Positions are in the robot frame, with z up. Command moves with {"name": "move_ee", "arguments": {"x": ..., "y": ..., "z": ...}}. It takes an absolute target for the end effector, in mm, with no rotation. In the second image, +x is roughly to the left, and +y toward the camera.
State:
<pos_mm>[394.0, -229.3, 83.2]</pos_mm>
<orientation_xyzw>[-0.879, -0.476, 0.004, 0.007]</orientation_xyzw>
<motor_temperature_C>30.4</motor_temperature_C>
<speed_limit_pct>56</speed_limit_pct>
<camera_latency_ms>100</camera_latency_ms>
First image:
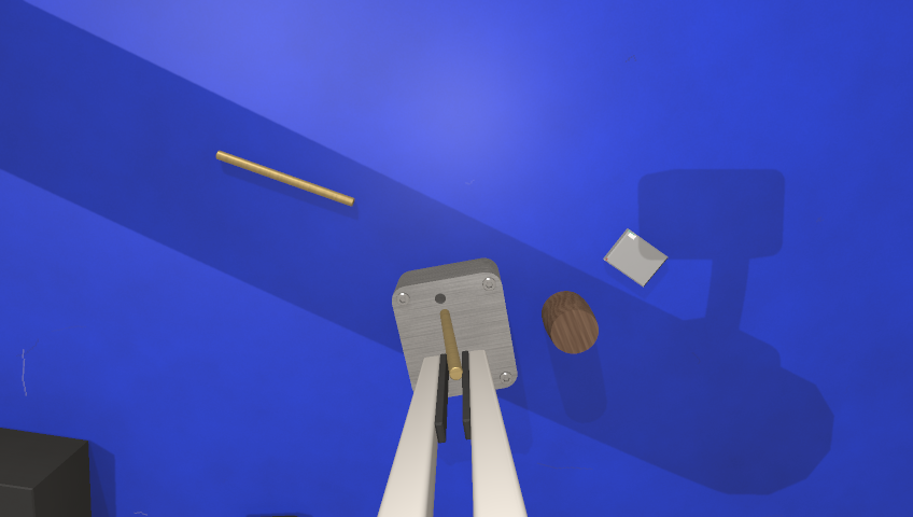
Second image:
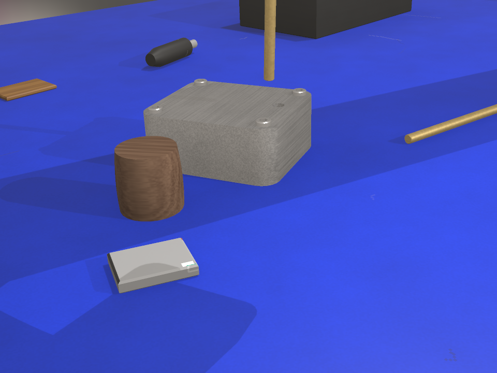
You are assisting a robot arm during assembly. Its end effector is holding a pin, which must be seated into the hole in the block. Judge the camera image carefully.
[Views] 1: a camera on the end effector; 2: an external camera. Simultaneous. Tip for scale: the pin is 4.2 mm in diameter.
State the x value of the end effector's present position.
394.0 mm
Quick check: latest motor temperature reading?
30.4 C
